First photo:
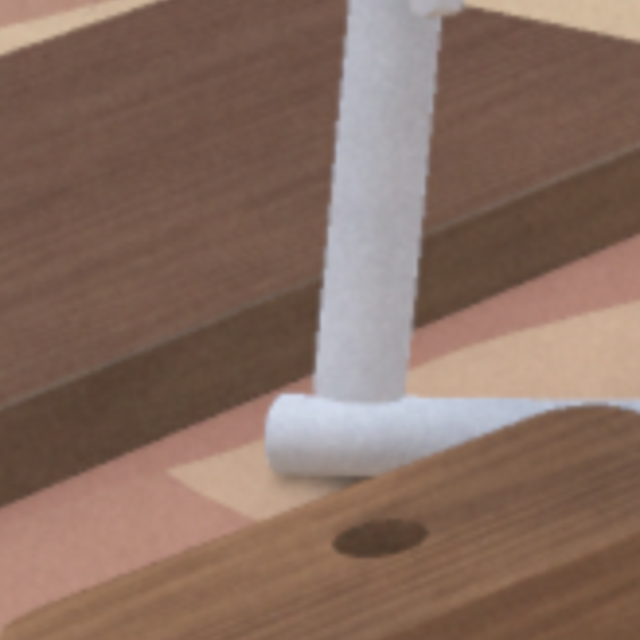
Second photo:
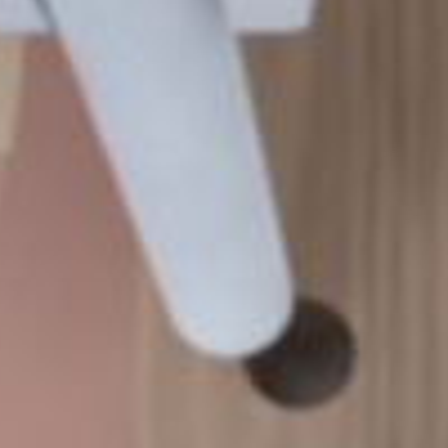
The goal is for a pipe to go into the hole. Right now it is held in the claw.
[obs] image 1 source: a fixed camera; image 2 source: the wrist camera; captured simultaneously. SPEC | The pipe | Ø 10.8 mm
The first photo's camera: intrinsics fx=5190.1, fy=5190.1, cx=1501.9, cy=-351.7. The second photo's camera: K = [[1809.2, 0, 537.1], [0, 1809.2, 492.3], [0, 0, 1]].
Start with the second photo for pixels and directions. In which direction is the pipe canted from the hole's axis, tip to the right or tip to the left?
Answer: Left

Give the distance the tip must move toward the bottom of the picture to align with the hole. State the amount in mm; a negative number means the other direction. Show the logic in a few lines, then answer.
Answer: Tip at [230, 298], hole at [299, 353]
Gap along the axis ≈ 17.3 mm
Pushed straight in, it lands at [260, 335]
Its miss has a component of 17.6 px toward the top of the picture
Scale that way ≈ 10.06 px/mm
Offset = 17.6 / 10.06 = 1.7 mm
=> 1.7

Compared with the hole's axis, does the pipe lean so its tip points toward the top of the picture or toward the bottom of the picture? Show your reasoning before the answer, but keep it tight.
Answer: Tip at [230, 298]
30 mm back along its center line: [180, 133]
If it were straight, that would be at [161, 210]
The difference has a component of 78.8 px toward the top of the picture
At about 13.49 px/mm, that's 78.8 / 13.49 = 5.8 mm
Its rear end leans asin(5.8 / 30) = 11° that way, so its tip points toward the bottom of the picture
=> Down
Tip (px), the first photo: [359, 391]
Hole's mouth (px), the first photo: [380, 538]
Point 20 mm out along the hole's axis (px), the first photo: [365, 382]
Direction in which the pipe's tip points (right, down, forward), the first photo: [-0.12, 0.99, 0.12]
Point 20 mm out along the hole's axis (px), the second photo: [270, 311]
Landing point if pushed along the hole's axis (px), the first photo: [373, 526]
